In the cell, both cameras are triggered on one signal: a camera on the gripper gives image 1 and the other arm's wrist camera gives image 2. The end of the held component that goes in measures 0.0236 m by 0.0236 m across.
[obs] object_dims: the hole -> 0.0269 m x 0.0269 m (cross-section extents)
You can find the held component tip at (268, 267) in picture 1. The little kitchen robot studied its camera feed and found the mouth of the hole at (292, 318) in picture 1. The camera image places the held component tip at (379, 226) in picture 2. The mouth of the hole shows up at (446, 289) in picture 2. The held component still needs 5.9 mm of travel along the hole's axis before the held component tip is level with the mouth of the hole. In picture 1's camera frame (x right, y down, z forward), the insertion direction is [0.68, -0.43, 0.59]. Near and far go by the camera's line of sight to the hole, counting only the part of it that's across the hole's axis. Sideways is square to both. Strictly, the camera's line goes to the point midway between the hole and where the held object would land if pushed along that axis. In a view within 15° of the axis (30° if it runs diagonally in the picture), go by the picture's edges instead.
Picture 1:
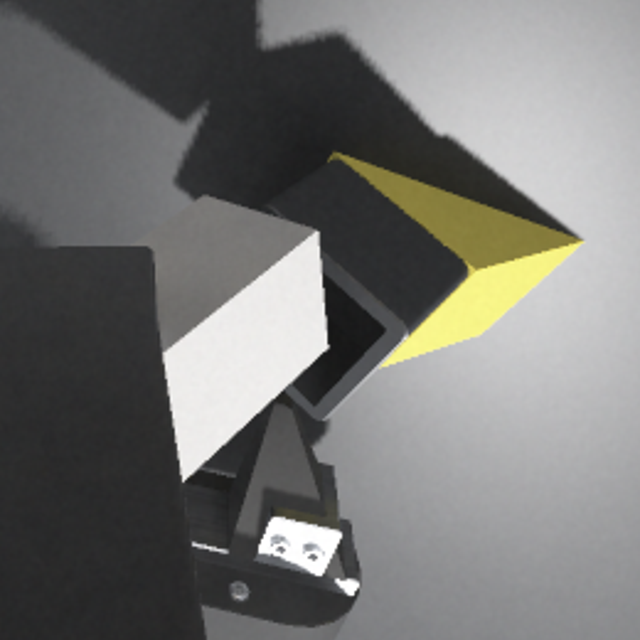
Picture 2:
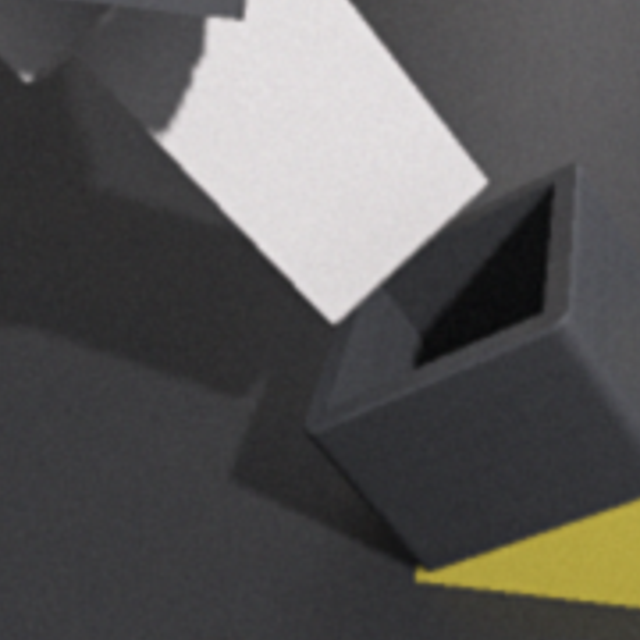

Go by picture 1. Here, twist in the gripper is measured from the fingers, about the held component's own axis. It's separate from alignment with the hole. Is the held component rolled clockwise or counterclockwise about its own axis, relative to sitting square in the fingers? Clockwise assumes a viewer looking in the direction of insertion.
Counterclockwise
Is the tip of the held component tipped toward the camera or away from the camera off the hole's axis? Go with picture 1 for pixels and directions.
Toward
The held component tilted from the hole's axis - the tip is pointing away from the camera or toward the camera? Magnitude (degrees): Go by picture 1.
Toward, 7.7 degrees
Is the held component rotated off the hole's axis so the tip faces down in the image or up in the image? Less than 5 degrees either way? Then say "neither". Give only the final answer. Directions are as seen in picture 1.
neither
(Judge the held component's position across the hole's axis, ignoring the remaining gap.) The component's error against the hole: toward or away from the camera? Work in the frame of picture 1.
Toward
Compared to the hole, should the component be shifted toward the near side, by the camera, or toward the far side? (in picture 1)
Toward the far side, 10 mm.
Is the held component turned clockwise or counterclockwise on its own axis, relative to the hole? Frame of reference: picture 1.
Counterclockwise
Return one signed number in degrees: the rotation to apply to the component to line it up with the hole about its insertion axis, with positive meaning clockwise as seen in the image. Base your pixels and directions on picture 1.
31.6
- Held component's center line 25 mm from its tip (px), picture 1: (167, 348)
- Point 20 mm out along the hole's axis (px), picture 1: (226, 374)
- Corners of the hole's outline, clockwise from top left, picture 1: (268, 223), (387, 329), (314, 406), (214, 310)
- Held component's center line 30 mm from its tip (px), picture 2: (217, 39)
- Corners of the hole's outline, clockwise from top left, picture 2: (370, 271), (555, 180), (544, 313), (326, 408)
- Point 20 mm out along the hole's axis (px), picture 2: (344, 151)
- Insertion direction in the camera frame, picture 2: [0.55, 0.74, 0.39]
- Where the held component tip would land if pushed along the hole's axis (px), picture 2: (405, 262)
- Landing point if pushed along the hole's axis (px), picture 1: (288, 253)
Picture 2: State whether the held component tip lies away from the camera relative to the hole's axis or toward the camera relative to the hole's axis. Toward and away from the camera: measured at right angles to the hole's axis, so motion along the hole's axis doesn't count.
Away
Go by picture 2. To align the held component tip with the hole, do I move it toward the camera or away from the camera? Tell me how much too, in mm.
Toward, 13 mm
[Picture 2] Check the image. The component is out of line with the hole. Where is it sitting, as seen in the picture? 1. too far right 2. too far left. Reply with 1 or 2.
2
